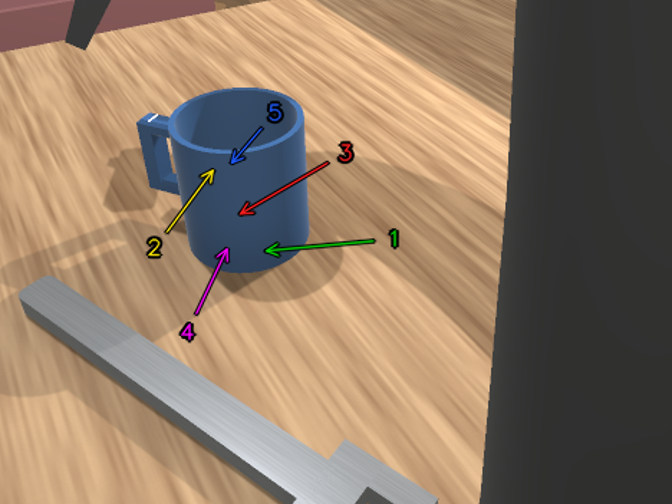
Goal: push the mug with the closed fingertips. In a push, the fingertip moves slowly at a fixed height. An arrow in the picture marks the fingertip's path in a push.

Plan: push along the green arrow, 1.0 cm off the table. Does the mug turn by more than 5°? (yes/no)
yes
